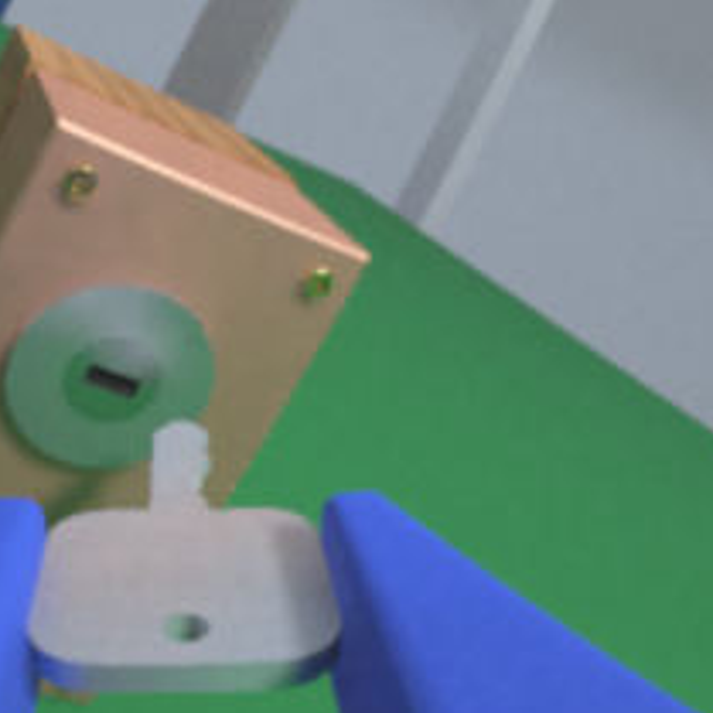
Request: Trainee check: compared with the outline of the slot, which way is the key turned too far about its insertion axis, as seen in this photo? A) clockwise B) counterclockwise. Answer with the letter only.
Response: B
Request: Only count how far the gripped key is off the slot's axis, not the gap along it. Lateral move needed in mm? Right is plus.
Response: -5 mm
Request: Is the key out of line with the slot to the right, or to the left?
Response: right
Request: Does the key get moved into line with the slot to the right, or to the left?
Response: left
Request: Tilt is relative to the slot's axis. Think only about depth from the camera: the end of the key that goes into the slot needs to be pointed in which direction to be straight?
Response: Toward the camera
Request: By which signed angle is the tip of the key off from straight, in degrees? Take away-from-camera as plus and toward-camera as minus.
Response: +11°
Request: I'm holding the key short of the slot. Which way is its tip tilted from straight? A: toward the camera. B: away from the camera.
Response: B
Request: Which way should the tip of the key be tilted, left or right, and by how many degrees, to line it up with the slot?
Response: Left, 10 degrees
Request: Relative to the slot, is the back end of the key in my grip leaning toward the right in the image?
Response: No
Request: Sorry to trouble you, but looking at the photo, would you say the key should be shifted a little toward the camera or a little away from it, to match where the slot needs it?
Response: toward
